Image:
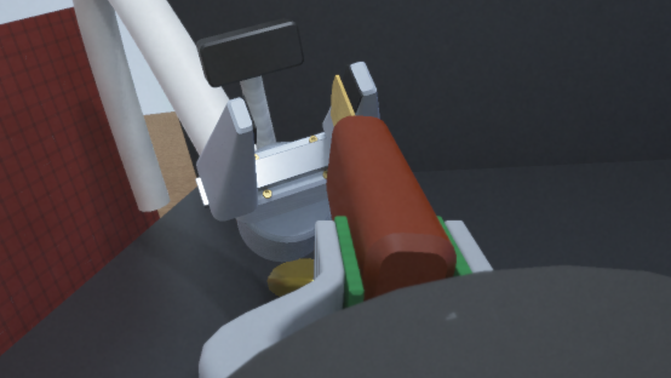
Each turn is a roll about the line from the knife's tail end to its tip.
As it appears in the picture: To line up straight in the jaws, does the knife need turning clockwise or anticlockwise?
anticlockwise

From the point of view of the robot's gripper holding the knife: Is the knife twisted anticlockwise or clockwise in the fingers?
clockwise

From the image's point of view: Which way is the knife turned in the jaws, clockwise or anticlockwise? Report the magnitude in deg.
clockwise, 4 degrees
